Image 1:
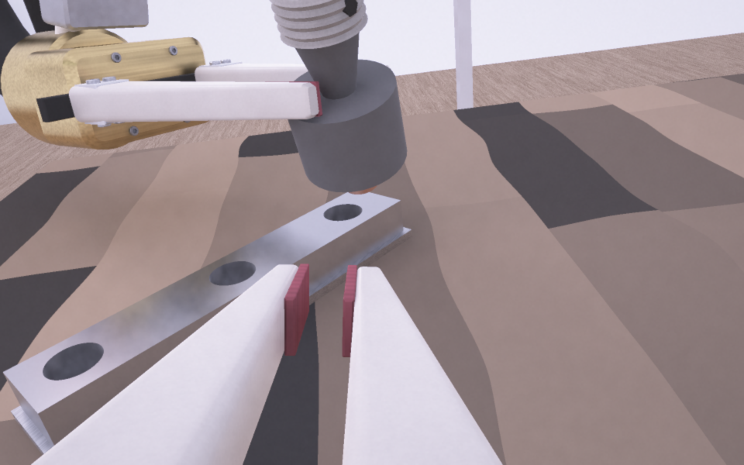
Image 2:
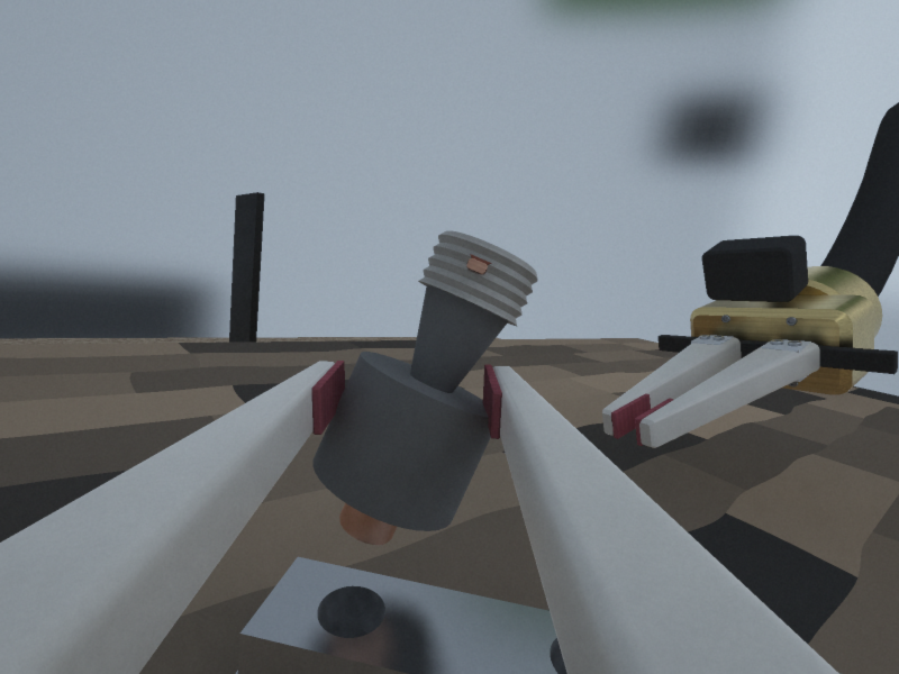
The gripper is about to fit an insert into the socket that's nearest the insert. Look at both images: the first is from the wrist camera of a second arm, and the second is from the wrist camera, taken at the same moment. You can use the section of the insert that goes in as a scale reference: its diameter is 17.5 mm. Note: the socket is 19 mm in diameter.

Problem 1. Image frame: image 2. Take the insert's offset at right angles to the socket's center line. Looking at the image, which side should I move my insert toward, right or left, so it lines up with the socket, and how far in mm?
Left, 1 mm

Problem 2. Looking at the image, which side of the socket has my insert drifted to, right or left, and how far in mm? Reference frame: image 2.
Right, 1 mm

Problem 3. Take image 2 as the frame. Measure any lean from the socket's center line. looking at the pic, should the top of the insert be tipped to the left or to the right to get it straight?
left

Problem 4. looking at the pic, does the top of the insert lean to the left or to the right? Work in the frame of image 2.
right

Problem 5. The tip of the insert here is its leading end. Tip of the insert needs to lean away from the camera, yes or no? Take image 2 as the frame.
Yes

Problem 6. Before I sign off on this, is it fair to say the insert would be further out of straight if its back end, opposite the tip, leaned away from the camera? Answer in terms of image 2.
Yes

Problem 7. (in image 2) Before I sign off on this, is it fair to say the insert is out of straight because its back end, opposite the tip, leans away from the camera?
Yes

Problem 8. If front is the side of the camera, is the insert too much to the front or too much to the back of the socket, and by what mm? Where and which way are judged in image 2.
Too much to the back, 13 mm.

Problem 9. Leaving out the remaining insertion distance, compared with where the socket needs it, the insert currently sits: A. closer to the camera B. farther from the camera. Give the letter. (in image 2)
B

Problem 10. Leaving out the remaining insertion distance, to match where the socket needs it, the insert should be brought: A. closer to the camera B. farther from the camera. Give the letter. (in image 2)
A
